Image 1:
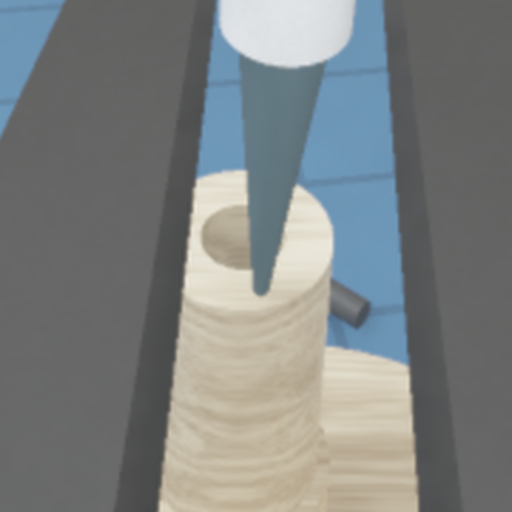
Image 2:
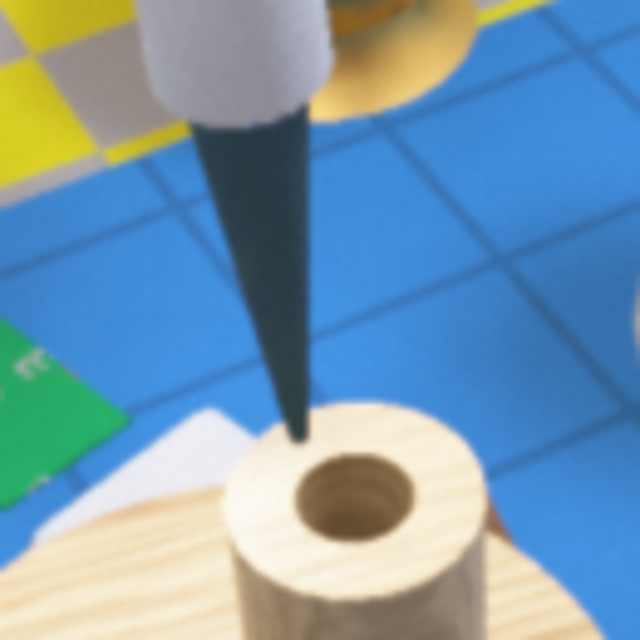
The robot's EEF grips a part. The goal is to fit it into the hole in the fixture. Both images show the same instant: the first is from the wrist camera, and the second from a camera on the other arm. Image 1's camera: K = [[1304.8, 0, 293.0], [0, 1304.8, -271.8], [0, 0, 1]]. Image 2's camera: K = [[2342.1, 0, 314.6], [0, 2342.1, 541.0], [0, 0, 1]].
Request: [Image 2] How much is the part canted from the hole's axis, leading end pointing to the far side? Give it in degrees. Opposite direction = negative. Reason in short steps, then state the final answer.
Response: If it were straight, the part would be seen about 44° from end-on
It's seen about 45° from end-on
Its upper end leans 45 - 44 = 1° to the far side, so its leading end points to the near side
Answer: -1
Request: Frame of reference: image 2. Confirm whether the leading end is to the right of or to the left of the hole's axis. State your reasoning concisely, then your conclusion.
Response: Leading end at (299, 437), hole at (354, 497)
Gap along the axis ≈ 0.2 mm
Pushed straight in, it lands at (300, 438)
Its miss has a component of 48.9 px left
Scale that way ≈ 10.09 px/mm
Offset = 48.9 / 10.09 = 4.8 mm
Answer: left
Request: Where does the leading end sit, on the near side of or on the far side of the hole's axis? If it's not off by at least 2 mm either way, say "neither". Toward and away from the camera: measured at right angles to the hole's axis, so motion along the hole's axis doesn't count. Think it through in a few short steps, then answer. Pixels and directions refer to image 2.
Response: Image 2: leading end at (299, 437), hole at (354, 497)
Image 1: leading end at (260, 289), hole at (242, 236)
Let g be the gap along the axis, d the offset away from image 2's camera, and s the offset to the right in image 2
s ≈ -4.8 mm
In image 2 it looks 6.4 mm out along the axis: 0.67 g + 0.74 d + 0.01 s = 6.4
In image 1 it looks -6.6 mm out along the axis: 0.7 g - 0.69 d + 0.17 s = -6.6
Solving: g = 0.2 mm, d = 8.6 mm
Answer: far side
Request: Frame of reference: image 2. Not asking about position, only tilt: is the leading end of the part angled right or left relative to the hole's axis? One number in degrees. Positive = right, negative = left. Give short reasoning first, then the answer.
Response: Leading end at (299, 437)
50 mm back along its center line: (233, 23)
If it were straight, that would be at (257, 29)
The difference has a component of 23.5 px left
At about 11.86 px/mm, that's 23.5 / 11.86 = 2.0 mm
Its upper end leans asin(2.0 / 50) = 2° that way, so its leading end points right
Answer: +2
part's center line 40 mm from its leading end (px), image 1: (282, 56)
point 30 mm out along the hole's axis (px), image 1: (249, 65)
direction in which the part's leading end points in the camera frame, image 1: [-0.08, 0.89, 0.44]
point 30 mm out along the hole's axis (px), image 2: (336, 270)
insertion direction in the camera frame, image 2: [0.07, 0.65, 0.76]
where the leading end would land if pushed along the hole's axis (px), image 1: (260, 290)
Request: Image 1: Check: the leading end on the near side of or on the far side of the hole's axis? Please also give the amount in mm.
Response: near side, 9.4 mm
